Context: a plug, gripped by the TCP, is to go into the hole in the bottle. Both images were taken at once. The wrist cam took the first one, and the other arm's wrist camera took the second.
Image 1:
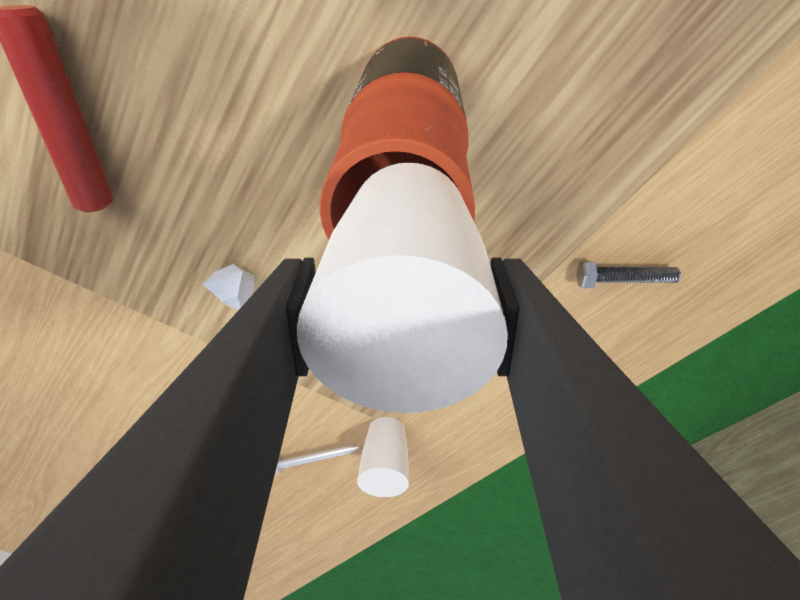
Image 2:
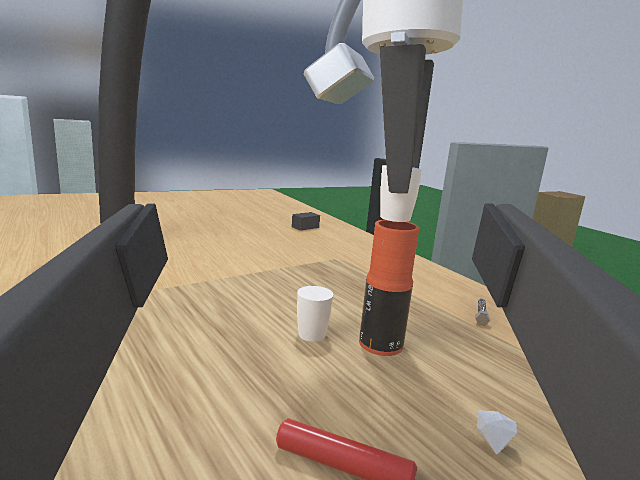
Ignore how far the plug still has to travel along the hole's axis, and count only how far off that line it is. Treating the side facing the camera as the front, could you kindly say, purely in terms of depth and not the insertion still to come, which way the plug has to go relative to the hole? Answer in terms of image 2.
Toward the front
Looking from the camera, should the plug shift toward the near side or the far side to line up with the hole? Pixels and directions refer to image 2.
Near side
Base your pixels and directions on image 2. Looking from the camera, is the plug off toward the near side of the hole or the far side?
Far side
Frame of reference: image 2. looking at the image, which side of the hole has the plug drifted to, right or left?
left
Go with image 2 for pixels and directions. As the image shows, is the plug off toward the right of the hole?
No
